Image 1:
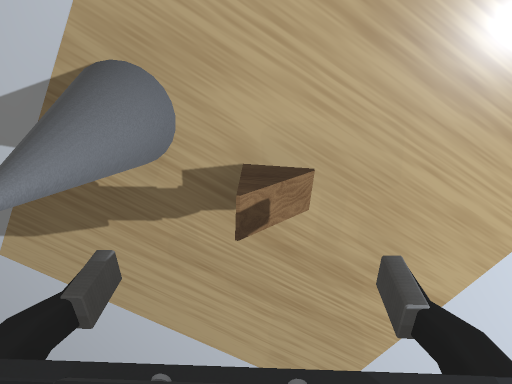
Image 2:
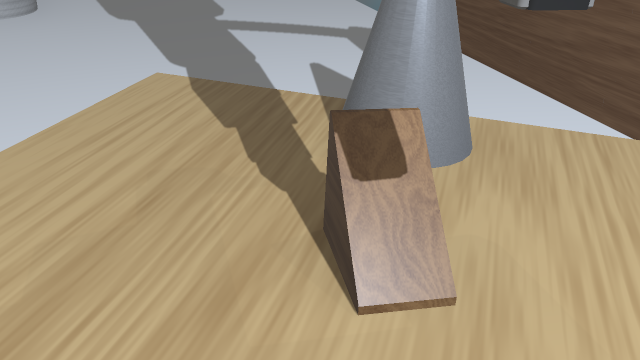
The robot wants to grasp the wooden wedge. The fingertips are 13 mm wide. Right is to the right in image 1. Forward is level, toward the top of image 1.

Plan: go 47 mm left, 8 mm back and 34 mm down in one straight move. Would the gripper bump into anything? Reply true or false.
false
